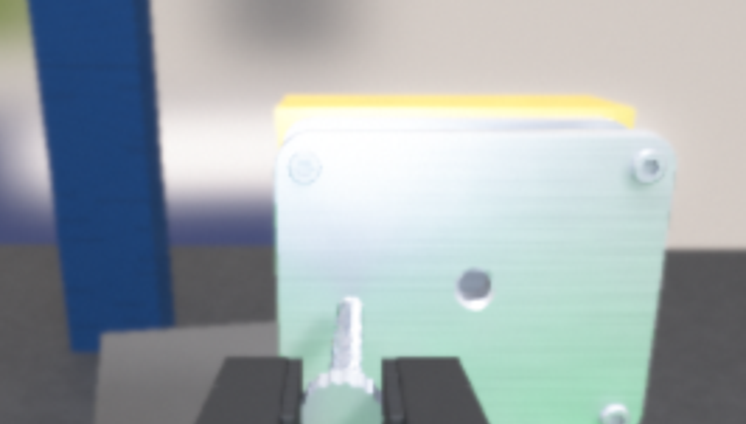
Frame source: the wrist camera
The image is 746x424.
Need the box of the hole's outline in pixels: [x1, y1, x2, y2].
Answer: [458, 271, 491, 303]
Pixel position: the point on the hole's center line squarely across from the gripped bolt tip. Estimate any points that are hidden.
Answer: x=480, y=297
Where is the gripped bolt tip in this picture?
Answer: x=350, y=309
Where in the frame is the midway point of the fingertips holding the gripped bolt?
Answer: x=342, y=391
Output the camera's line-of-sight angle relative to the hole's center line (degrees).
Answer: 18 deg
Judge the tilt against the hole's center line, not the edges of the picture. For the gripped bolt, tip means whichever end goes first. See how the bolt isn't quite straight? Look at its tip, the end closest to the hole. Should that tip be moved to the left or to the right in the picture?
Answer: Left
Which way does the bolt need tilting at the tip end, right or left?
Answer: Left
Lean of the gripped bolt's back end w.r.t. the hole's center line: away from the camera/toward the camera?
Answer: away
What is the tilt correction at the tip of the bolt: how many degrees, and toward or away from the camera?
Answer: 5° away from the camera
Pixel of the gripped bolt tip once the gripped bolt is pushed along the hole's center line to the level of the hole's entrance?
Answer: x=349, y=299
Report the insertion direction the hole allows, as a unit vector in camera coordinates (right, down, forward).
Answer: [0.00, -0.38, 0.92]
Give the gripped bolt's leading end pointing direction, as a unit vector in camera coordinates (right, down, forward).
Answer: [0.04, -0.48, 0.88]
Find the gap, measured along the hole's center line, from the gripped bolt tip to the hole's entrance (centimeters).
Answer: 0.63 cm
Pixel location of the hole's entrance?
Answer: x=475, y=287
